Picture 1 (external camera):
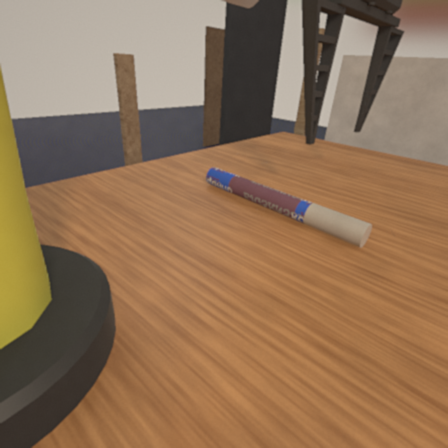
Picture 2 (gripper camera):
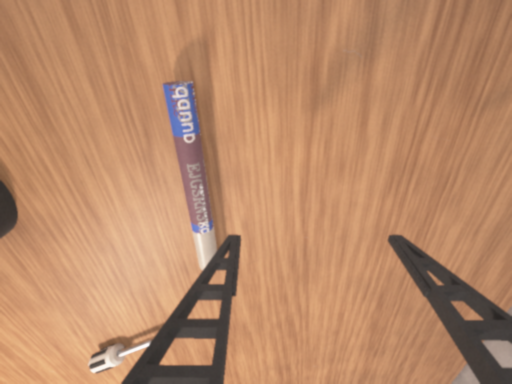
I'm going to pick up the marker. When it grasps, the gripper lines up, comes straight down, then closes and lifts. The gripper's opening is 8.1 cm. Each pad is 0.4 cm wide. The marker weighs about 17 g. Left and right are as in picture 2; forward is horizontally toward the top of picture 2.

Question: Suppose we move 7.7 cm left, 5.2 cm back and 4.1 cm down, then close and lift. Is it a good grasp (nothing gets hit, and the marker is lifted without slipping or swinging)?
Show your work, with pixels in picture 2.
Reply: Open fingertips: (151, 250) and (251, 250)
Their height above the table: 0.7 cm
Way in: clear.
The fingers overlap it by 0.9 cm from their tips.
Width at the pads: 1.5 cm
Once gripped, the pads press on it head-on.
Weight: about 17 g
Center of mass: (196, 193), 5.5 cm horizontally from the middle of where it's gripped
The pads can hold that.
Answer: Yes.

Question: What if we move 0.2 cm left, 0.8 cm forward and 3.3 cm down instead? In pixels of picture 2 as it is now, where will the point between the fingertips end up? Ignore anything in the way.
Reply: (302, 193)

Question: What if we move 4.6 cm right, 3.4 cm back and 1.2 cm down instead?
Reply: (373, 264)
